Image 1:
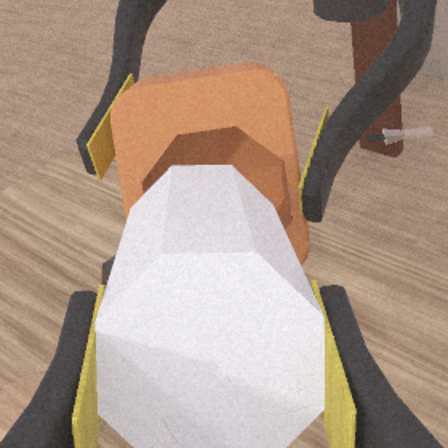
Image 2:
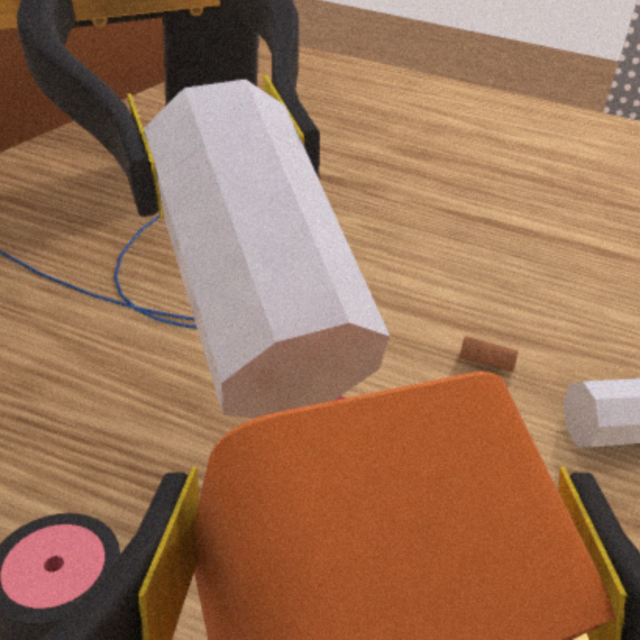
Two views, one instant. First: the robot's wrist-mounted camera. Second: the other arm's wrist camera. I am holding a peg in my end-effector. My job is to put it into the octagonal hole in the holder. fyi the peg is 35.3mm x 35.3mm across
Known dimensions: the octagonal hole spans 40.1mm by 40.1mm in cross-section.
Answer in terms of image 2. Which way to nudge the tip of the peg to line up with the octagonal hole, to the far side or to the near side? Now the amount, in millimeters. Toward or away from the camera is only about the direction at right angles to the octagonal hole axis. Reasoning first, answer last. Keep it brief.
Image 2: tip at [306, 375], octagonal hole at [323, 478]
Image 1: tip at [202, 235], octagonal hole at [217, 201]
Let g be the gap along the axis, d the offset away from image 2's camera, and s the offset to the right in image 2
s ≈ 3.0 mm
In image 2 it looks 20.6 mm out along the axis: 0.96 g - 0.3 d = 20.6
In image 1 it looks 8.3 mm out along the axis: 0.24 g + 0.95 d - 0.18 s = 8.3
Solving: g = 22.6 mm, d = 3.6 mm
=> Near side, 3.6 mm

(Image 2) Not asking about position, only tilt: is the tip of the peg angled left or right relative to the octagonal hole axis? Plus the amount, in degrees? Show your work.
Tip at [306, 375]
50 mm back along its center line: [239, 197]
If it were straight, that would be at [246, 196]
The difference has a component of 7.2 px left
At about 4.18 px/mm, that's 7.2 / 4.18 = 1.7 mm
Its back end leans asin(1.7 / 50) = 2° that way, so its tip points right
=> Right, 2 degrees

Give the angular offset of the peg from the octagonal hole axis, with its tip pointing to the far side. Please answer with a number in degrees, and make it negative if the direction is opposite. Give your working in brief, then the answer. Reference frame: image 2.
Tip at [306, 375]
50 mm back along its center line: [239, 197]
If it were straight, that would be at [246, 196]
The difference has a component of 1.6 px to the near side
At about 2.67 px/mm, that's 1.6 / 2.67 = 0.6 mm
Its back end leans asin(0.6 / 50) = 1° that way, so its tip points to the far side
=> 1
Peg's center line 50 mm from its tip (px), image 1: [207, 313]
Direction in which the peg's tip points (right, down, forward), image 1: [-0.01, -0.06, 1.00]
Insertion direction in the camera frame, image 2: [0.33, 0.79, -0.52]
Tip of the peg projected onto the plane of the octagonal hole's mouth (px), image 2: [340, 478]
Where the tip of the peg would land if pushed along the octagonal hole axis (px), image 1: [204, 211]
